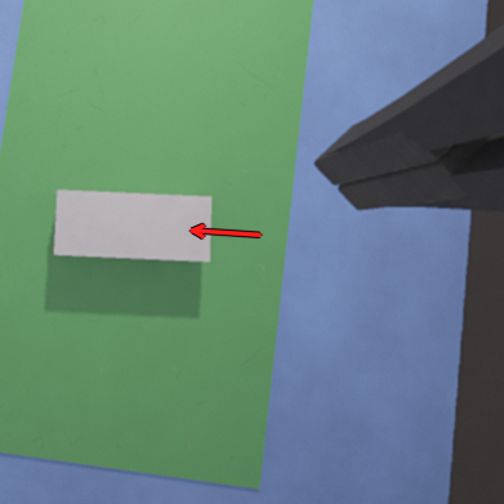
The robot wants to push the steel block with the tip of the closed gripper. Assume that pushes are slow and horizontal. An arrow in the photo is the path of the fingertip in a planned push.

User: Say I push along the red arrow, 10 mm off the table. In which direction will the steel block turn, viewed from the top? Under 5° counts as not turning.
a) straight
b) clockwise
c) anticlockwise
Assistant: a
